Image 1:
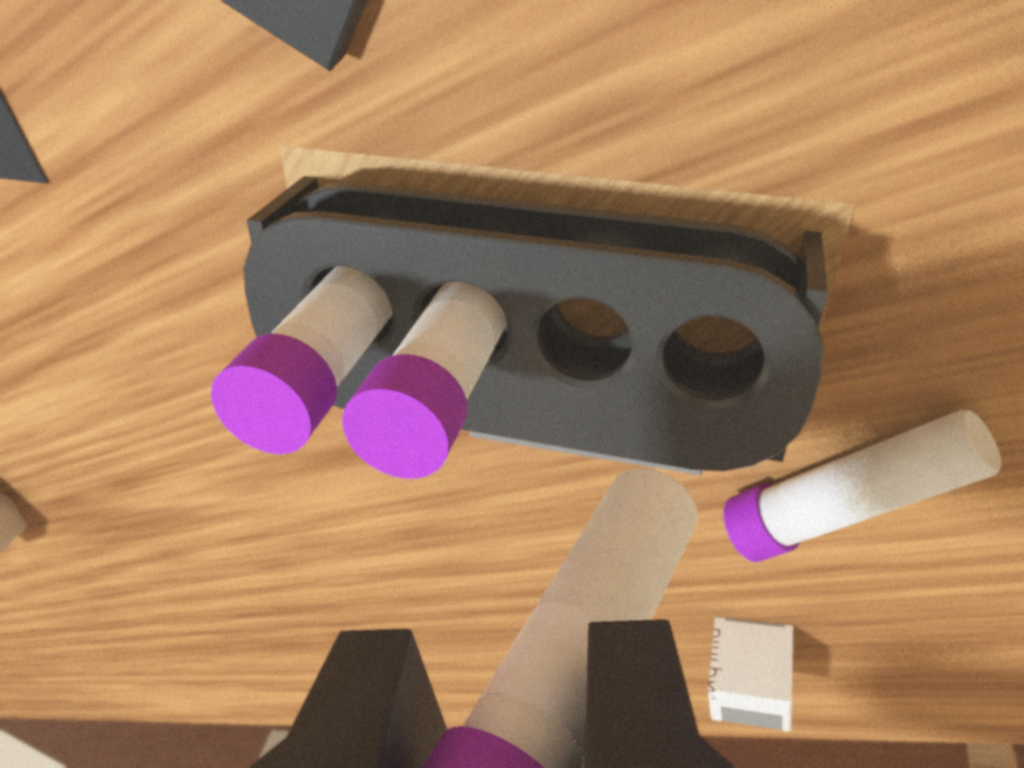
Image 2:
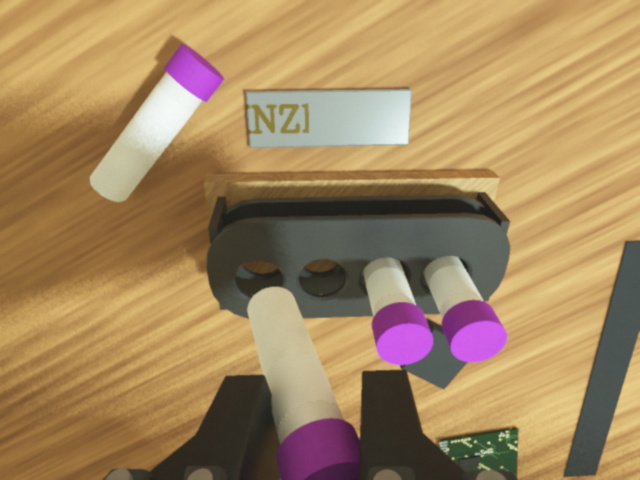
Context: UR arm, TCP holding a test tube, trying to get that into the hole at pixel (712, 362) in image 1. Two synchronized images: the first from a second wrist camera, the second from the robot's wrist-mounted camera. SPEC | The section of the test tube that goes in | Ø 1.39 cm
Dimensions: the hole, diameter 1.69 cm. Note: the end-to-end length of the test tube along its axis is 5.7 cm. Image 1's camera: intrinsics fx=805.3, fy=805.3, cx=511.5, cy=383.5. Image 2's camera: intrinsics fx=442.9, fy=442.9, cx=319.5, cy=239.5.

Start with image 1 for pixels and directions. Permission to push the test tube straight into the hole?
No. Tilt the test tube's back end 13 degrees right and 2 degrees closer to the camera, pivoting on its tip. Shift the test tube 5.6 mm right and 10.4 mm closer to the camera. Then guide it straight in.
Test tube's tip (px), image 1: [655, 500]
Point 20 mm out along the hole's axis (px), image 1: [703, 435]
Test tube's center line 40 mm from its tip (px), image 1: [537, 718]
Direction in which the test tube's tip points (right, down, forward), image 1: [0.47, -0.55, 0.69]
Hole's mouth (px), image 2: [259, 282]
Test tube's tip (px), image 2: [271, 305]
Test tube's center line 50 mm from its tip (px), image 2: [320, 456]
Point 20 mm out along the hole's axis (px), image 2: [255, 321]
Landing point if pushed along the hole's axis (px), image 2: [273, 257]
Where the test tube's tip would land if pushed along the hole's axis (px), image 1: [672, 406]
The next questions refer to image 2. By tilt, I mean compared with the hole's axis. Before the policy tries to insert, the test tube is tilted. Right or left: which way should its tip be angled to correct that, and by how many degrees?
Right, 13 degrees
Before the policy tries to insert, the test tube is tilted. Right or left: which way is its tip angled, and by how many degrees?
Left, 13 degrees
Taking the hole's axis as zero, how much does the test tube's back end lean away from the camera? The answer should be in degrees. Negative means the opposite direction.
-4
